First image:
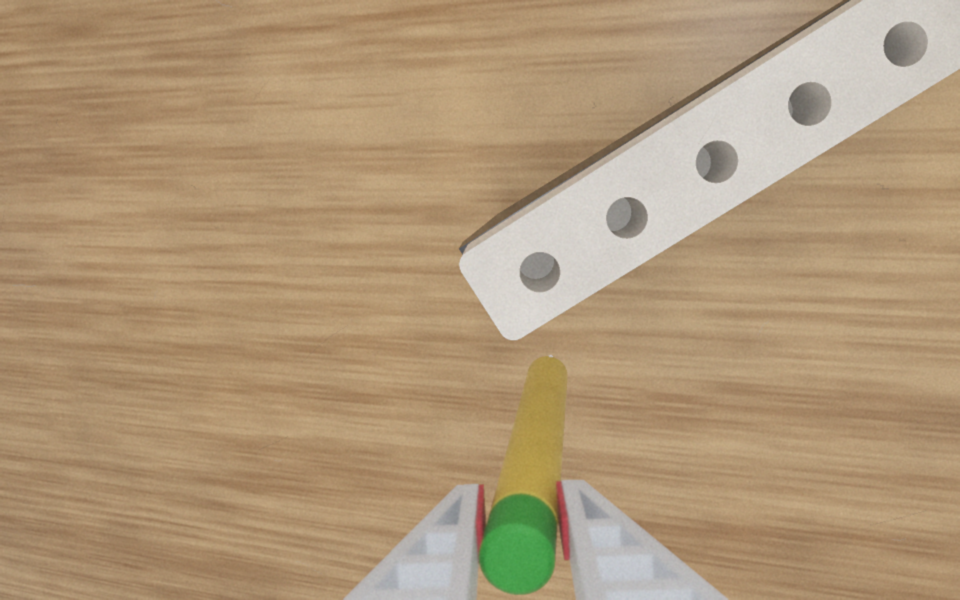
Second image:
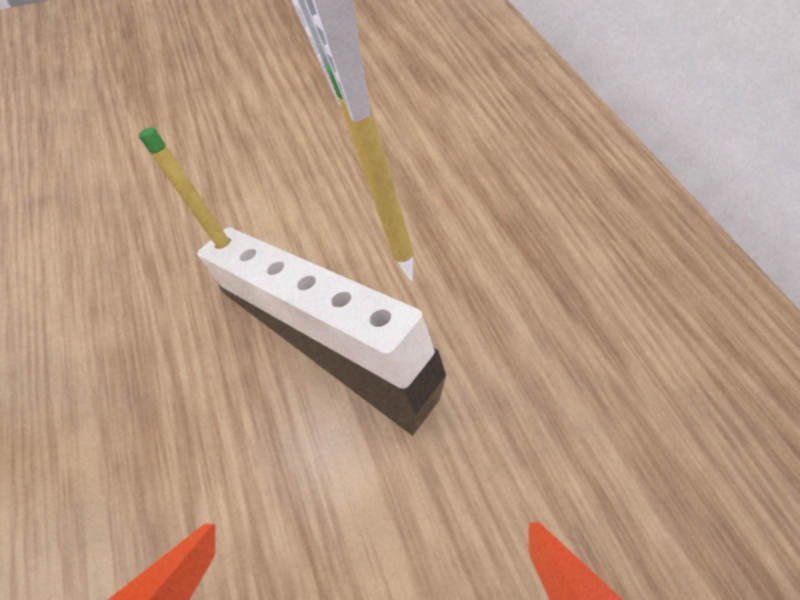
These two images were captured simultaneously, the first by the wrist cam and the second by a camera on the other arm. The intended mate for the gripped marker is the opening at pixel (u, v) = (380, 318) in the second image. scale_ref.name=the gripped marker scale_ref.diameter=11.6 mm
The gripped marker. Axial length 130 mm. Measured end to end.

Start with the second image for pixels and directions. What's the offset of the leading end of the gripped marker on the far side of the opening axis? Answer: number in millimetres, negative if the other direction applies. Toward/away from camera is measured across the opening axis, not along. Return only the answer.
4

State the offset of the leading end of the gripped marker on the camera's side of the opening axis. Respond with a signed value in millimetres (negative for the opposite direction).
-4

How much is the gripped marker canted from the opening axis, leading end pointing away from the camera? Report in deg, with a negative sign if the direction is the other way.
6

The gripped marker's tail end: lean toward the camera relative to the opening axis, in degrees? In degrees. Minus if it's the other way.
6

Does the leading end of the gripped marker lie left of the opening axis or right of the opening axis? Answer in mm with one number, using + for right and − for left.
25

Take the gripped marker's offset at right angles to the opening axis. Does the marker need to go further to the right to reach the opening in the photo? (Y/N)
N
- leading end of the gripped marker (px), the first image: [550, 356]
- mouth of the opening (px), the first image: [539, 272]
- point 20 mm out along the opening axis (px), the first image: [542, 280]
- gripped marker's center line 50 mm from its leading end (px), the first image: [542, 403]
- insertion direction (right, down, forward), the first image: [0.03, -0.17, 0.99]
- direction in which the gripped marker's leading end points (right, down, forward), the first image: [0.13, -0.16, 0.98]
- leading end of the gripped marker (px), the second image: [411, 280]
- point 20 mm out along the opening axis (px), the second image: [370, 295]
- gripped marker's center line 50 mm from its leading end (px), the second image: [391, 217]
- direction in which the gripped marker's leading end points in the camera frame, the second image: [0.21, 0.58, 0.78]
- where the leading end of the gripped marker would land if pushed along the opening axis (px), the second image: [417, 297]
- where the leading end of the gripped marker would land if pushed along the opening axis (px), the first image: [547, 345]

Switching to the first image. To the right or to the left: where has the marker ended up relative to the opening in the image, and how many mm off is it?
To the right, 3 mm

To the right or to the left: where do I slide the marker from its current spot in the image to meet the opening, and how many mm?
To the left, 3 mm
